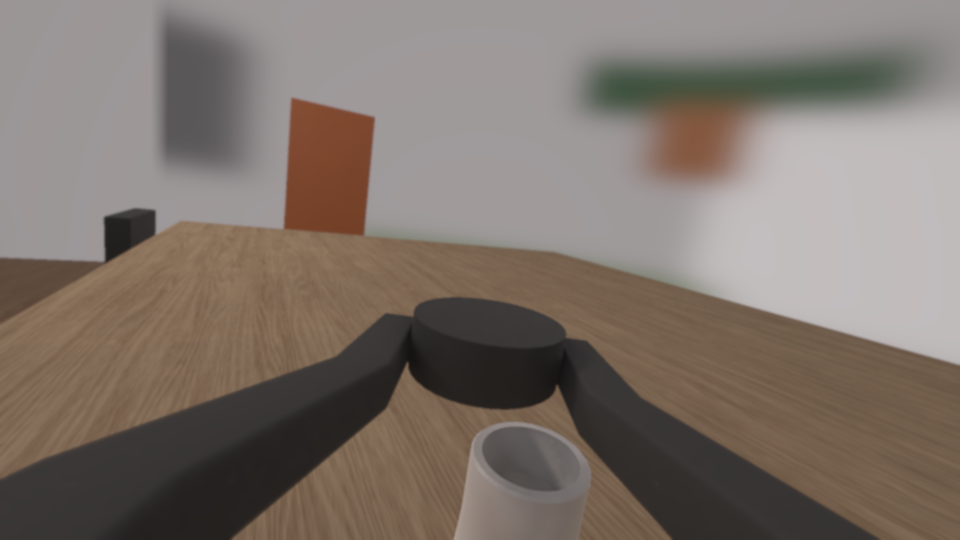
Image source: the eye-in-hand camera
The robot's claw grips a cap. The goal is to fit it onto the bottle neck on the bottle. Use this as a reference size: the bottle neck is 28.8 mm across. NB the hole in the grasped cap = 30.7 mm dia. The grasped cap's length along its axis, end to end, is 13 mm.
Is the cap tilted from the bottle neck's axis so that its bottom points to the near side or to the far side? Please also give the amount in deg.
0°
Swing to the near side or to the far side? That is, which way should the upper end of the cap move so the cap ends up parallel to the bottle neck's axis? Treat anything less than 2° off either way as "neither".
neither
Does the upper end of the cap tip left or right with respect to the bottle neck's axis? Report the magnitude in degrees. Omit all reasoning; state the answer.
0°
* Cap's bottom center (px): (482, 370)
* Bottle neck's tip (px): (530, 454)
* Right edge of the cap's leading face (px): (556, 385)
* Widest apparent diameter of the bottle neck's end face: 119 px
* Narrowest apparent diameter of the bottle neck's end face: 70 px
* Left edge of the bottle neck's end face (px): (474, 442)
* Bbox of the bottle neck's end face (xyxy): [473, 422, 589, 498]
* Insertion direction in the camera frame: [-0.14, 0.98, 0.17]
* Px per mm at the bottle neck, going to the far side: 2.6
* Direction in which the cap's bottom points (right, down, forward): [-0.14, 0.98, 0.17]
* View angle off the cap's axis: 66°
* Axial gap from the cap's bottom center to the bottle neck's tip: 19 mm
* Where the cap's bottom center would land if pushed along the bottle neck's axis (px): (470, 442)
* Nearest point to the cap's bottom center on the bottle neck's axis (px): (543, 382)
